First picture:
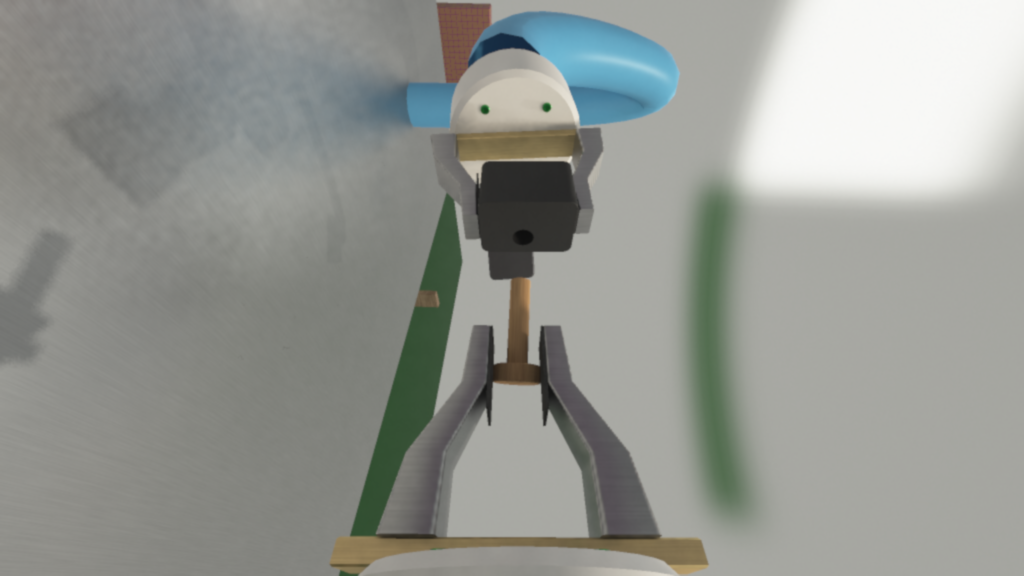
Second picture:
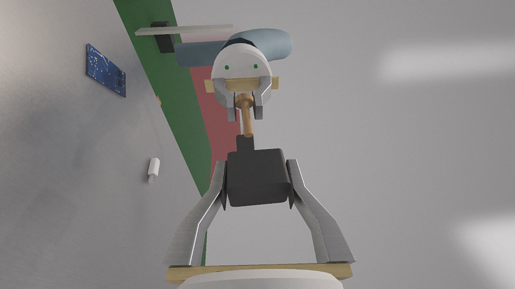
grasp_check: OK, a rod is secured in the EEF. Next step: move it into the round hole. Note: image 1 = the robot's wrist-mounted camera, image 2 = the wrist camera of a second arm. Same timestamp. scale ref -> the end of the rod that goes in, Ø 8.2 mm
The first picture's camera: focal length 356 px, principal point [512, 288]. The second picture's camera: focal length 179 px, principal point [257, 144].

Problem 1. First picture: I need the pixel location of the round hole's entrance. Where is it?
[523, 237]
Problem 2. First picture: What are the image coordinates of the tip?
[520, 281]
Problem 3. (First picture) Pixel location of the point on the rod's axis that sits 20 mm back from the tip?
[518, 328]
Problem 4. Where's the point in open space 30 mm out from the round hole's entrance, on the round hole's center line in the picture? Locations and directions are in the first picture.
[524, 288]
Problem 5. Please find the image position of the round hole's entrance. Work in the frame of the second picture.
[252, 157]
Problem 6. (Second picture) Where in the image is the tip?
[248, 135]
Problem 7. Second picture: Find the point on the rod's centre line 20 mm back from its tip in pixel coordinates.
[246, 116]
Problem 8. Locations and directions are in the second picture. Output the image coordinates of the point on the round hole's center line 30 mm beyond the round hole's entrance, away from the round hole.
[250, 132]
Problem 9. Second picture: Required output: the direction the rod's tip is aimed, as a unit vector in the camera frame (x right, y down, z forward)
[0.14, 0.90, -0.41]
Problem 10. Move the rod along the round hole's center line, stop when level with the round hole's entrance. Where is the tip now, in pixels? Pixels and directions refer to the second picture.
[251, 158]
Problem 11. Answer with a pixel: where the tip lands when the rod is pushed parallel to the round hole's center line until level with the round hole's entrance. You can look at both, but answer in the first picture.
[519, 237]
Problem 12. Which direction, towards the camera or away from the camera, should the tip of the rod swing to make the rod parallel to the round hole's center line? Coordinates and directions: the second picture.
towards
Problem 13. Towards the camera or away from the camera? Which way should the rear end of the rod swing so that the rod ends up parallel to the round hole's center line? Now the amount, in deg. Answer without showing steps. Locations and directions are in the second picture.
18 degrees away
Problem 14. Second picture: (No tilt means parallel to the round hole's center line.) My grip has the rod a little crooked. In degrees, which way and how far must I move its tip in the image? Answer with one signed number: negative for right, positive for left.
2°
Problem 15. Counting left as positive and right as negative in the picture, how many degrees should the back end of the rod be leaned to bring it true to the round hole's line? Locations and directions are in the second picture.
-2°
